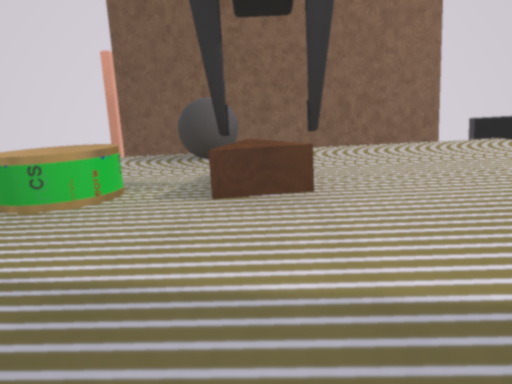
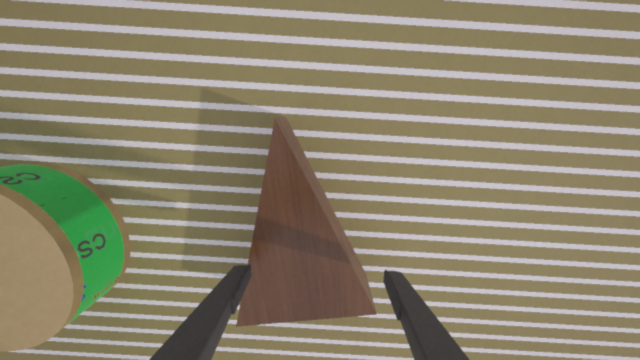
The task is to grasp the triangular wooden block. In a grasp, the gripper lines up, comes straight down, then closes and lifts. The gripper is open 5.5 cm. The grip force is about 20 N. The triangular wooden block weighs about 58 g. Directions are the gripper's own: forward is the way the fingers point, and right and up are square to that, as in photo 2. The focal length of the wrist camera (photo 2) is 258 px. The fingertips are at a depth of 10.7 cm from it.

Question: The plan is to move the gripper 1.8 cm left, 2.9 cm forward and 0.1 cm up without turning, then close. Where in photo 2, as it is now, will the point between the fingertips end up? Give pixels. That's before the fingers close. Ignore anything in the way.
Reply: [284, 236]

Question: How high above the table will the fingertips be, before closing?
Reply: 0.9 cm

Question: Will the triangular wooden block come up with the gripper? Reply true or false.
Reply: false

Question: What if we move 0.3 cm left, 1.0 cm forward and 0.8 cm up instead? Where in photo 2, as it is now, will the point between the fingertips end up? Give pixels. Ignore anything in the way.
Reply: [310, 243]

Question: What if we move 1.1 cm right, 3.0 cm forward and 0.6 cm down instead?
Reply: [338, 250]
